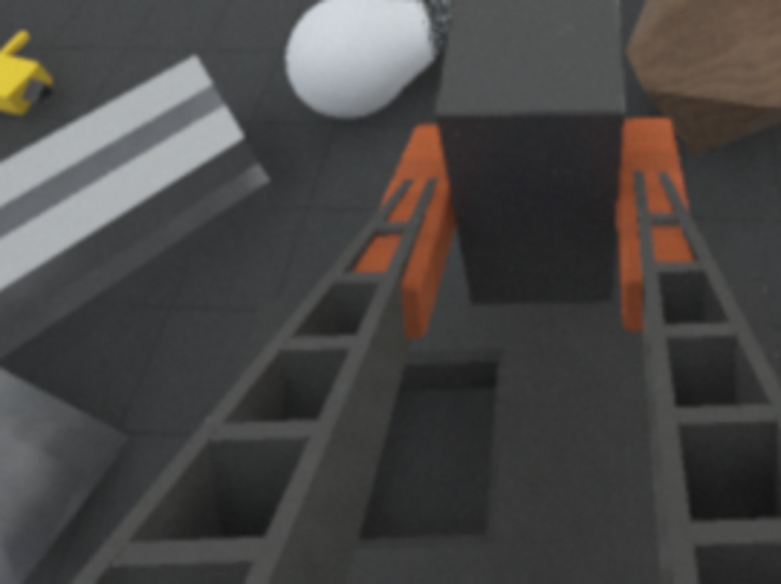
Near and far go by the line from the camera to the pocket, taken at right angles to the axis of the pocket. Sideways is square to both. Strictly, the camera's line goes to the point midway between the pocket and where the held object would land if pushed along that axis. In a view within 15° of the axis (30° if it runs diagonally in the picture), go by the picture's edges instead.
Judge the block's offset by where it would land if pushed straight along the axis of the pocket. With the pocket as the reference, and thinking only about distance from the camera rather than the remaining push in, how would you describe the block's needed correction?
Closer to the camera
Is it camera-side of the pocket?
No.
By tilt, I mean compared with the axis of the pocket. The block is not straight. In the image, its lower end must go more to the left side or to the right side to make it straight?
right
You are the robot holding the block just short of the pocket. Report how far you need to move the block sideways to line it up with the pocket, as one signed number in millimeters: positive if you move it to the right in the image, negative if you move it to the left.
-30.8 mm
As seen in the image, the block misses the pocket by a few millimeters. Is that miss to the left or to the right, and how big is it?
To the right, 30.8 mm
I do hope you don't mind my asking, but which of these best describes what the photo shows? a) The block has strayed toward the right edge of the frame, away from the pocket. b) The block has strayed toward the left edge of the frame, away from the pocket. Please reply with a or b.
a
